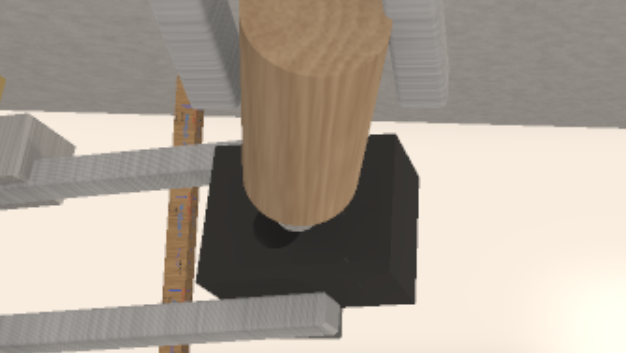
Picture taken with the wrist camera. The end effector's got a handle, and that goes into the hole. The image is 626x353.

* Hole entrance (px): [277, 224]
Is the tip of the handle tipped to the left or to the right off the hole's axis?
Left
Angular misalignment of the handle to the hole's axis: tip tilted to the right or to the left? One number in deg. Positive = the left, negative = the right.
21
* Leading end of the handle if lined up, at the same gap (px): [275, 221]
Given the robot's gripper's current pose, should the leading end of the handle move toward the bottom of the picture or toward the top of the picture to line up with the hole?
Down
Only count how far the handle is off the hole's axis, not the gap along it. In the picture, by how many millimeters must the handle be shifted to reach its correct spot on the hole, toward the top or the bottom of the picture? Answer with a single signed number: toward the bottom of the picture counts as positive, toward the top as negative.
+2.1 mm
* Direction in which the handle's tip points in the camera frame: [-0.26, 0.43, 0.87]
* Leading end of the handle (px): [297, 211]
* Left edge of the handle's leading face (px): [275, 209]
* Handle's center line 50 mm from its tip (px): [308, 106]
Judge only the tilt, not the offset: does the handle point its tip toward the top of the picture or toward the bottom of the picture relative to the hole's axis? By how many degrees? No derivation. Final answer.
0°
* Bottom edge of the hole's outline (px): [274, 248]
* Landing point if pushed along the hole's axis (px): [300, 214]
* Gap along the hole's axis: 0.18 cm
